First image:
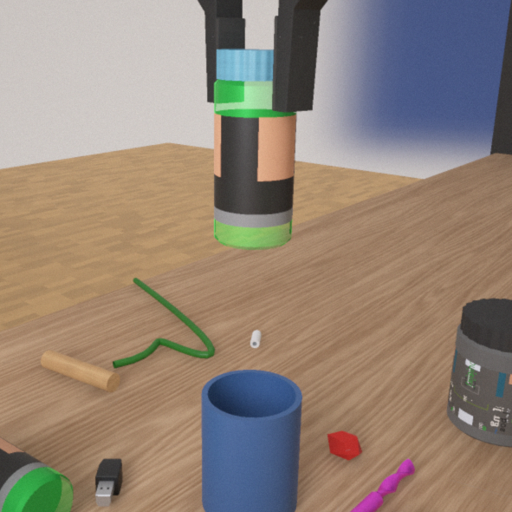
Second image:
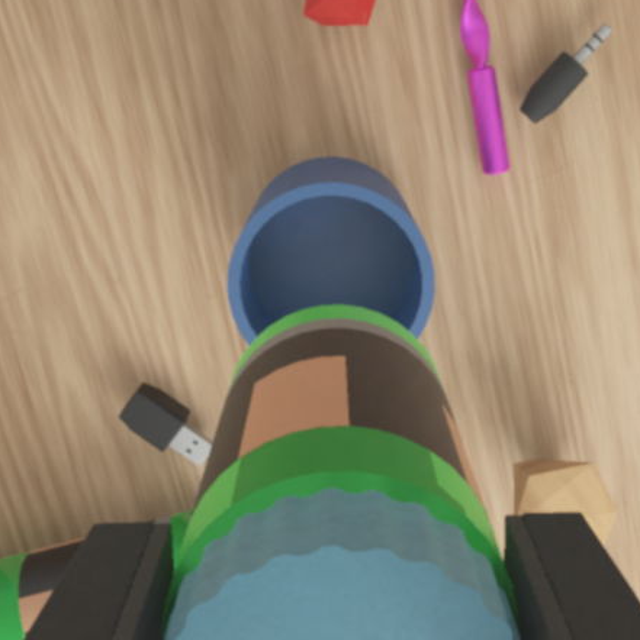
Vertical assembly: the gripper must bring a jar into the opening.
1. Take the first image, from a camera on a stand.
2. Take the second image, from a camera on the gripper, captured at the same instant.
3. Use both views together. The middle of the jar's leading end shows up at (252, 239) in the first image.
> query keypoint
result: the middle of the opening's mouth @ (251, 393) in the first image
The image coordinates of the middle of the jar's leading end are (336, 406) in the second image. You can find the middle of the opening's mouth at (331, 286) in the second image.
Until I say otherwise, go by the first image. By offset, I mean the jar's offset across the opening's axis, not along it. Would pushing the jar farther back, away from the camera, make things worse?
No
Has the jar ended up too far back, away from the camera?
No
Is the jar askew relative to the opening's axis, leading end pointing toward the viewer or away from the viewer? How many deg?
0 degrees
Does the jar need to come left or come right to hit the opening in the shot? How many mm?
Right, 1 mm
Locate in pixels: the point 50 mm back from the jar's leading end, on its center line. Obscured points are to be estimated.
(254, 132)
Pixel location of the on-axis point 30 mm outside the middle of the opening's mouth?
(252, 340)
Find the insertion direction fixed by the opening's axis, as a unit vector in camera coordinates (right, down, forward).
[-0.01, 0.95, 0.32]
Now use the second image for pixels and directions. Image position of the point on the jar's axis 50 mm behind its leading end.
(339, 542)
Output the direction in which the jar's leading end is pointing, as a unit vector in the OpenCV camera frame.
[-0.03, -0.23, 0.97]
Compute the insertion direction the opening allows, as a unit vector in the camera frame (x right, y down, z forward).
[-0.02, -0.23, 0.97]
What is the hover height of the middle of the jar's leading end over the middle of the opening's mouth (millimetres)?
83 mm
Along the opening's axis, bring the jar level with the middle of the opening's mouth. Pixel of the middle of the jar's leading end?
(334, 294)
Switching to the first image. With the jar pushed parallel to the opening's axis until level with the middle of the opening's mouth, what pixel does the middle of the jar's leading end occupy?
(249, 395)
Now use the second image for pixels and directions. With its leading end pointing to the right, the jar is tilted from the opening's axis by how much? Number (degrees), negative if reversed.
0
